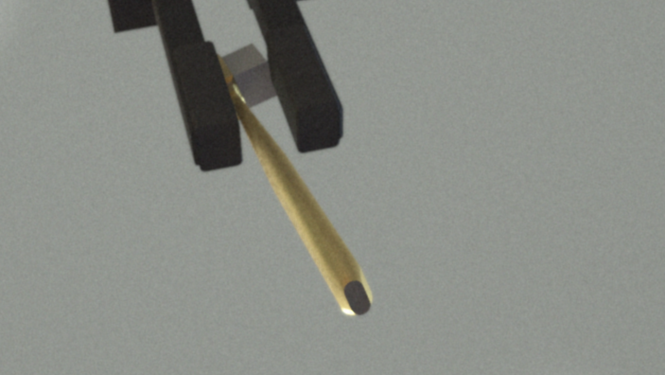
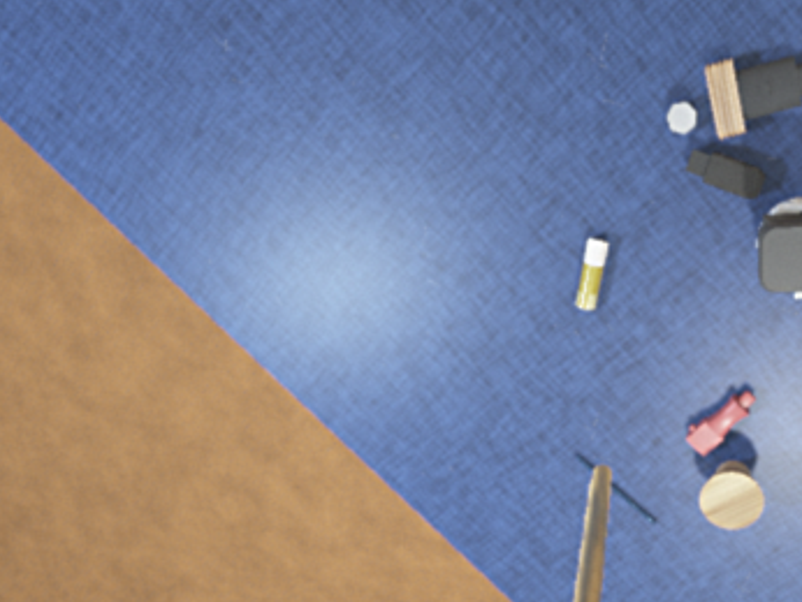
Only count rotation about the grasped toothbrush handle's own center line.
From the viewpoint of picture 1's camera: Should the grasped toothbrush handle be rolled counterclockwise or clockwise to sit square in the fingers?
clockwise
